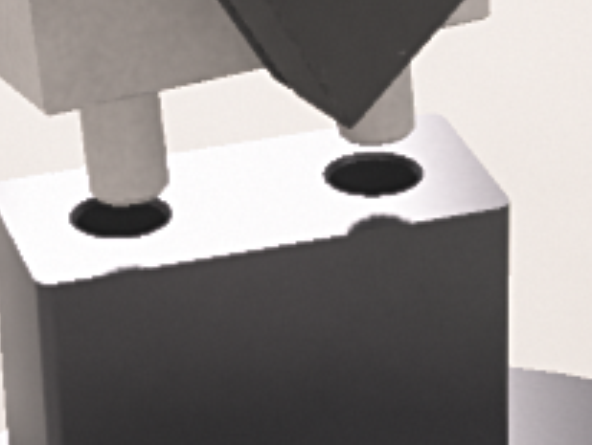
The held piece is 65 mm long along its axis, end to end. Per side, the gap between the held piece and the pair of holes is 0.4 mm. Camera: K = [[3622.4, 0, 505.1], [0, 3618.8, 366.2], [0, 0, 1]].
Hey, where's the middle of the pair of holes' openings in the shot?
[248, 194]
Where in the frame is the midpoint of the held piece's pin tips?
[255, 163]
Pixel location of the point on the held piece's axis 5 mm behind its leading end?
[248, 103]
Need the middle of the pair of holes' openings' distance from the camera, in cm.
28.7 cm
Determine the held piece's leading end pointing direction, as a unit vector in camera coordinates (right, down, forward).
[0.08, 0.92, 0.39]
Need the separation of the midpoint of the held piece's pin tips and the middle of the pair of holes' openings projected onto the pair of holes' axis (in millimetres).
4.2
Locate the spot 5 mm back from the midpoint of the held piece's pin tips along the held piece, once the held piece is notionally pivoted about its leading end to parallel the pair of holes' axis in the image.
[253, 106]
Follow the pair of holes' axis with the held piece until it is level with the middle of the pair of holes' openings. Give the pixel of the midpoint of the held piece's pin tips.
[257, 212]
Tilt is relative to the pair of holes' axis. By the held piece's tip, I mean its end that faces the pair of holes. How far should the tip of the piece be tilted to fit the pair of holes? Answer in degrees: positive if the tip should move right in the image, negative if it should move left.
-4°
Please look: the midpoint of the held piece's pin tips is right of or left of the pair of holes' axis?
right
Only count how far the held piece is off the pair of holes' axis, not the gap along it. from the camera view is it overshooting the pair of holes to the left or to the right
to the right
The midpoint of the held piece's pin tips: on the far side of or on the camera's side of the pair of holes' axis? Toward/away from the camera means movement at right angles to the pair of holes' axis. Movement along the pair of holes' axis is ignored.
camera's side
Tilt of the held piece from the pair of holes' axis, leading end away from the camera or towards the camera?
towards
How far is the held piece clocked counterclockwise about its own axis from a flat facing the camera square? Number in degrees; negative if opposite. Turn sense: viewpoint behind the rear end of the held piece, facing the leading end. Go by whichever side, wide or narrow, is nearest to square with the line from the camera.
20
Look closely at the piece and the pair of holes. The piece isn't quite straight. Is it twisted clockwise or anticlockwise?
anticlockwise
